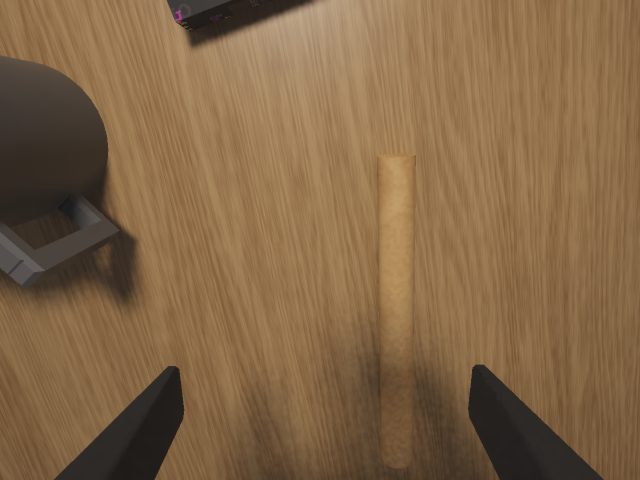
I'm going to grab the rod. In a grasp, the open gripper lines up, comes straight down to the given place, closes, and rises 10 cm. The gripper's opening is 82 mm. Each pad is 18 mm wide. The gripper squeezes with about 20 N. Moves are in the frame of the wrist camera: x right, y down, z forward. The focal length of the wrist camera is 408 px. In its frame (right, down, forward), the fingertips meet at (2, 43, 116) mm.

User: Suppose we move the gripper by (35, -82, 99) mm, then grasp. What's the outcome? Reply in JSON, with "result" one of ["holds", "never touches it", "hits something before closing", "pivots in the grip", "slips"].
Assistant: {"result": "holds"}

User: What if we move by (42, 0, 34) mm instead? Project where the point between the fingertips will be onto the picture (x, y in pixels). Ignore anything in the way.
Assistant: (437, 355)

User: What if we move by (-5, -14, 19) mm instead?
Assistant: (311, 325)

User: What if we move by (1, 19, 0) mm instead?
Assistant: (329, 457)

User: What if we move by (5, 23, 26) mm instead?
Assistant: (338, 427)

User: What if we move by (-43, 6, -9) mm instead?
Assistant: (162, 423)

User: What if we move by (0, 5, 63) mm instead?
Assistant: (323, 348)

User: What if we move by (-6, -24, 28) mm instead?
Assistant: (308, 292)

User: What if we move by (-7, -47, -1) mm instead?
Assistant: (300, 222)
